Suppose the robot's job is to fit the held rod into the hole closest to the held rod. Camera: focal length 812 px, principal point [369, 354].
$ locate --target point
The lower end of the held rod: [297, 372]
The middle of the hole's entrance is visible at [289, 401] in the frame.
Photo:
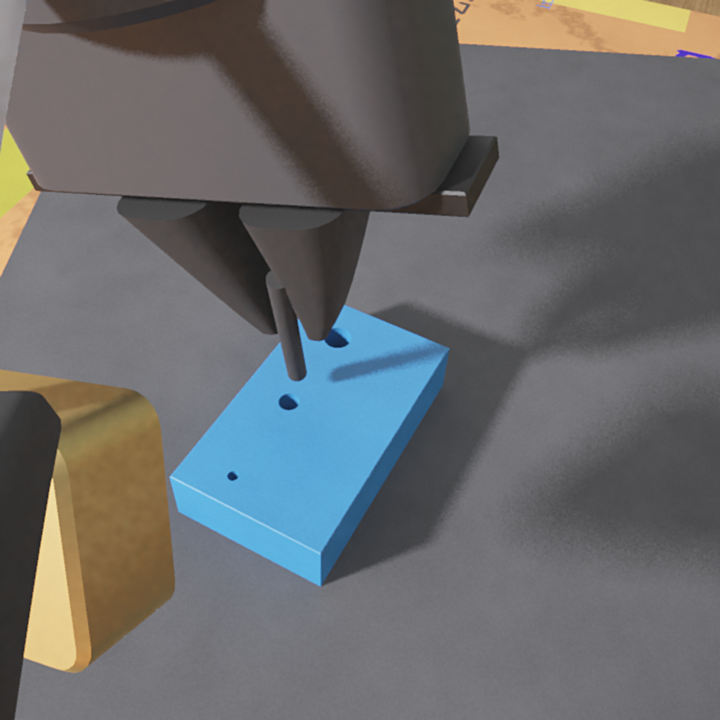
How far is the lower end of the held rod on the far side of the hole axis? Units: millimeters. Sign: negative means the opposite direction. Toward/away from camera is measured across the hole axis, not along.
5.0
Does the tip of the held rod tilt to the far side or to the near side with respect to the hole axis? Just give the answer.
far side
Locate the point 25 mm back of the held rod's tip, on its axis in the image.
[289, 334]
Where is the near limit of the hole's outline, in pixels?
[289, 410]
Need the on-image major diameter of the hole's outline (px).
21
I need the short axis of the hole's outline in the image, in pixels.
17
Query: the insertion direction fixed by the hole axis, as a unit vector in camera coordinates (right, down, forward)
[-0.05, 0.65, 0.76]
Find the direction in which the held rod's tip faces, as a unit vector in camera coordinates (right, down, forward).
[0.01, 0.44, 0.90]
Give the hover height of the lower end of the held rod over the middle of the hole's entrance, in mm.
7.8
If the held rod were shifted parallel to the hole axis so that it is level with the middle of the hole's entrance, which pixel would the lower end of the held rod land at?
[297, 388]
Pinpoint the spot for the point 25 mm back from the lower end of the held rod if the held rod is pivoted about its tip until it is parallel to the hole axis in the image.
[295, 316]
